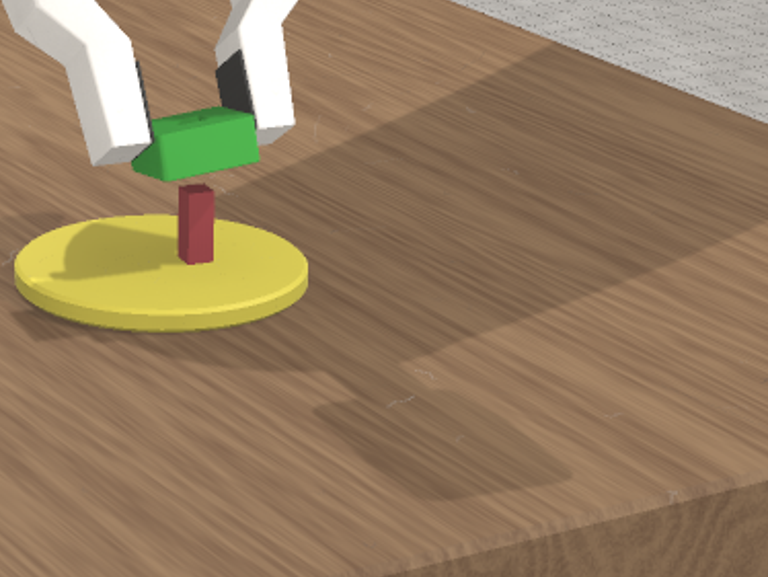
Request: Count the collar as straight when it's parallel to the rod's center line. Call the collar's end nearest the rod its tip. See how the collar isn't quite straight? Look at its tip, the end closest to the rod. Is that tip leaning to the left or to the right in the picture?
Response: Right

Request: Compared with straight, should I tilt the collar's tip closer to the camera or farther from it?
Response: Farther from the camera.

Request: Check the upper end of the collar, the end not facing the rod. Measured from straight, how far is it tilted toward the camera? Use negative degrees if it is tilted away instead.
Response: -7°
